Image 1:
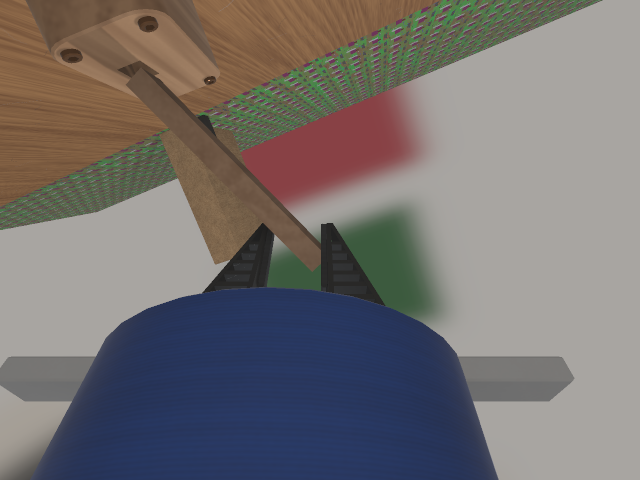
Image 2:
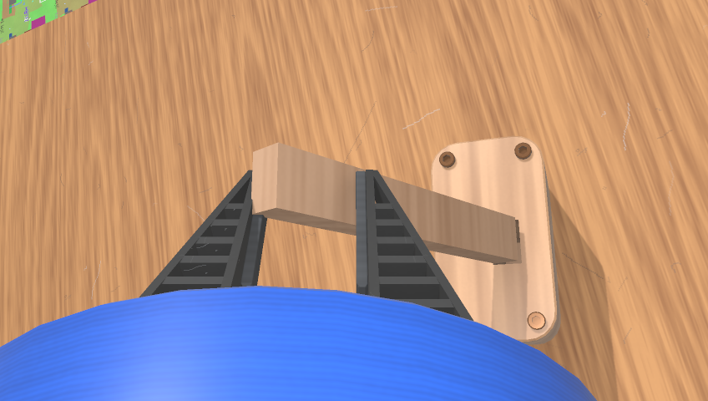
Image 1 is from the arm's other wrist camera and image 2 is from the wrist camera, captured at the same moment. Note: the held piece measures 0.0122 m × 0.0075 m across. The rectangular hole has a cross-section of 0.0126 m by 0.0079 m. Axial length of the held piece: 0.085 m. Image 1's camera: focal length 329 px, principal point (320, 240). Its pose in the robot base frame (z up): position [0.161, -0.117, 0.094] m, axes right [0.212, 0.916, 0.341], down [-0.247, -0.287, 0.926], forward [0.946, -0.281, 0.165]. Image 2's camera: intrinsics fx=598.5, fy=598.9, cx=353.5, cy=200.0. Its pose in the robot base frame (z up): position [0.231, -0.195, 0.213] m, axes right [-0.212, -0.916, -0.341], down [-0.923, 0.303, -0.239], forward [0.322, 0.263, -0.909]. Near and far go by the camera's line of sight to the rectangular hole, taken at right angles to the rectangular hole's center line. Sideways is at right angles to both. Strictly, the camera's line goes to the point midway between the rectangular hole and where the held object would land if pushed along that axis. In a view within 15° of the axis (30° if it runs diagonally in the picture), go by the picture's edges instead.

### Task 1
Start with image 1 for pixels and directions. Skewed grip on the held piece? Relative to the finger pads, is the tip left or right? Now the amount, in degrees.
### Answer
44° left
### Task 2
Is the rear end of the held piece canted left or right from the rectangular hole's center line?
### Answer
right
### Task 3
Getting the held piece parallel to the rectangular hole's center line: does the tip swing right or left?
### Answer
right
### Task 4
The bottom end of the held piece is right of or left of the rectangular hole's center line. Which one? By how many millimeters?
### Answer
0 mm
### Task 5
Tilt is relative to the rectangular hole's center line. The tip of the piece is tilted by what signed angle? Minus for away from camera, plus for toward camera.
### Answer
-9°
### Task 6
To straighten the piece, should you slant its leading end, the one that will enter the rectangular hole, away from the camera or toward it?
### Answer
toward
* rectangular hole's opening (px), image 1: (139, 71)
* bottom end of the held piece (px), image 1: (143, 81)
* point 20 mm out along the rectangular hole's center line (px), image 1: (164, 130)
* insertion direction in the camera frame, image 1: [-0.34, -0.93, -0.16]
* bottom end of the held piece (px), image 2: (504, 240)
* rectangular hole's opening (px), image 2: (505, 242)
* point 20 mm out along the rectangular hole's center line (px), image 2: (497, 228)
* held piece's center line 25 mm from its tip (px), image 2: (453, 227)
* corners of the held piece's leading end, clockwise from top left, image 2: (491, 221), (515, 217), (518, 260), (494, 263)
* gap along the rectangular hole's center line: 3 mm
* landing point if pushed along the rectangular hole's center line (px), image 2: (505, 242)
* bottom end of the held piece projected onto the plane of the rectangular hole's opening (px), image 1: (139, 71)
